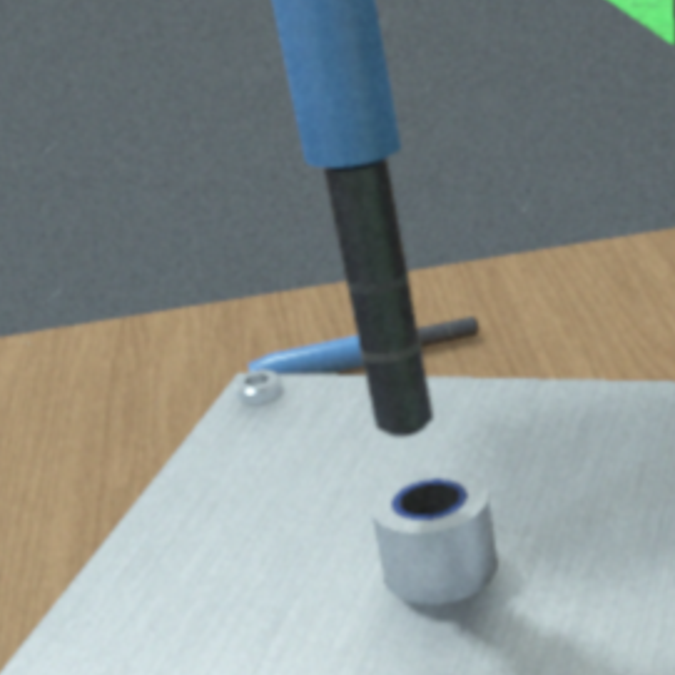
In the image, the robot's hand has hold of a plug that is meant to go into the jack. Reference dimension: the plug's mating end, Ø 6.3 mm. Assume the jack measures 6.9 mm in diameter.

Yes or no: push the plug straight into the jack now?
No. Swing the plug's top 5° closer to the camera, pivoting on its tip. Shift the plug 1.3 mm right and 1.5 mm farther from the camera. Then push it straight in.
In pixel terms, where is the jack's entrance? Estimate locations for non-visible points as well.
(429, 499)
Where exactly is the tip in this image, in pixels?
(406, 428)
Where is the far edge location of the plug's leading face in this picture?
(404, 420)
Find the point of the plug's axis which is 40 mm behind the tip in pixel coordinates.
(333, 49)
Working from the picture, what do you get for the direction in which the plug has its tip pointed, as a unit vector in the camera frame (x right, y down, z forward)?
[0.10, 0.88, 0.47]
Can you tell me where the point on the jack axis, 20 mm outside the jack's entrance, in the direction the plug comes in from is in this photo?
(403, 340)
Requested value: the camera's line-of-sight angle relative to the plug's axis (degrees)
66°
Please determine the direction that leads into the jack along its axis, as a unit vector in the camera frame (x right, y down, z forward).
[0.07, 0.84, 0.54]
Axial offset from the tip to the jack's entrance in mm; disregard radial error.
10.4 mm
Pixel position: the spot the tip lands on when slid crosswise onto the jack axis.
(416, 419)
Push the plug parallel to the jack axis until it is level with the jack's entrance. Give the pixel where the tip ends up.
(419, 508)
